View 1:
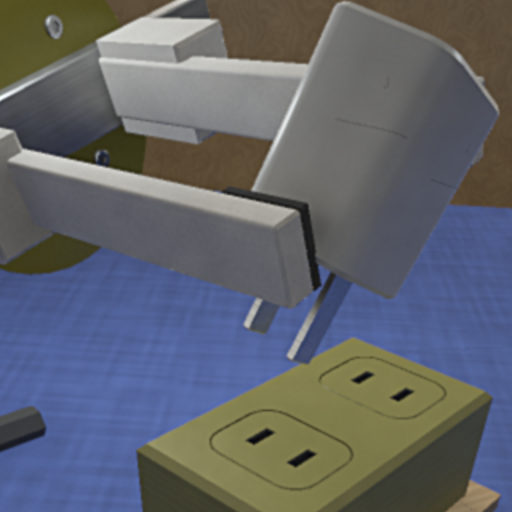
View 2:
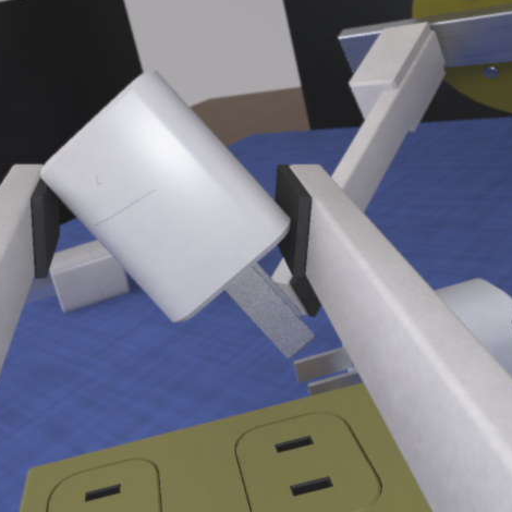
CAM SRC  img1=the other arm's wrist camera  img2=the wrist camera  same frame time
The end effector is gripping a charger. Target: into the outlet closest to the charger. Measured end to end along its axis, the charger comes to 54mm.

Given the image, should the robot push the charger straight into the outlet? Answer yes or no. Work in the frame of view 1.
No. Tilt the charger's rear end 24.6° left and 15.7° towards the camera, pivoting on its tip. Twist it 2.2° counterclockwise, as seen from its rear end. Shift the charger 2.4 mm right and 4.2 mm away from the camera. Then guide it straight in.
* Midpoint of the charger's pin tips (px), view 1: [275, 346]
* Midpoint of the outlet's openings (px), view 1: [280, 447]
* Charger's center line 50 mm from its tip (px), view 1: [408, 84]
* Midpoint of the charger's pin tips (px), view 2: [296, 335]
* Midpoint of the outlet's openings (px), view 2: [302, 464]
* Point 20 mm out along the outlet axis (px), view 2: [280, 375]
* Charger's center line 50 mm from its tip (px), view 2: [116, 137]
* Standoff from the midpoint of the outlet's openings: 26.8 mm
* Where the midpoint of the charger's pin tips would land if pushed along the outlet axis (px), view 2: [324, 455]
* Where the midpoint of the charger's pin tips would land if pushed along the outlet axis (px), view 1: [269, 456]
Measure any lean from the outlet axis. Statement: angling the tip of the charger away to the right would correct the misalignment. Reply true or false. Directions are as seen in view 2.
false
